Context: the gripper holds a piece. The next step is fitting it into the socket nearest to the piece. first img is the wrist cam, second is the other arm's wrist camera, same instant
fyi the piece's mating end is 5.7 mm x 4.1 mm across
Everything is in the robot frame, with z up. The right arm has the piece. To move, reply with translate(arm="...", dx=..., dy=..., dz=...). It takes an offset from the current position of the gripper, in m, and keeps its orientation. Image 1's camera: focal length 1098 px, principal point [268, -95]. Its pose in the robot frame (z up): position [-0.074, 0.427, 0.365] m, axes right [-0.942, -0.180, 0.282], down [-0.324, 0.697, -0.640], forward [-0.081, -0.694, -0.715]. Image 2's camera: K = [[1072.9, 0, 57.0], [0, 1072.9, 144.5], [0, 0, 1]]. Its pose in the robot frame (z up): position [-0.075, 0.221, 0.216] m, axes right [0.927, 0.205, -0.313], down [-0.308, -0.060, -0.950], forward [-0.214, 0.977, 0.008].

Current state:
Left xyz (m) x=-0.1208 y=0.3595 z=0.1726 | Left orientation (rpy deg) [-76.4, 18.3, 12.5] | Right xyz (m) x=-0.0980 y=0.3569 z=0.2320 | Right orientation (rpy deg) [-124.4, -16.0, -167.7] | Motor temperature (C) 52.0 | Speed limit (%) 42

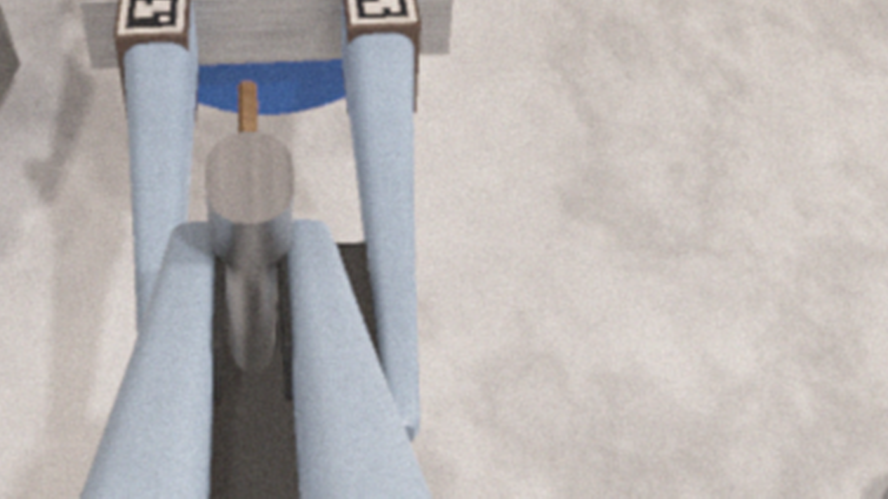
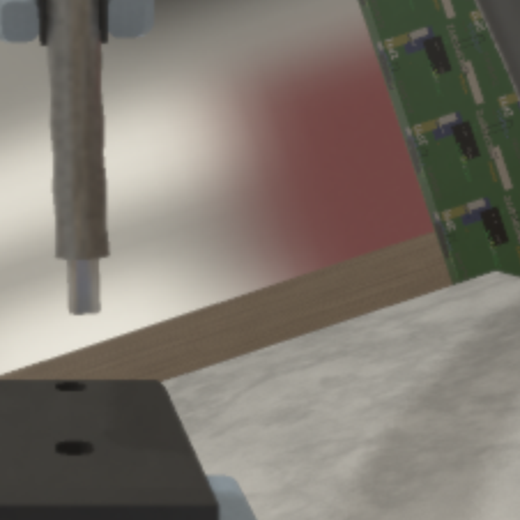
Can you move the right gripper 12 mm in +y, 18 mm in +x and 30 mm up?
translate(arm="right", dx=0.0180, dy=0.0120, dz=0.0300)

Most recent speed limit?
42%
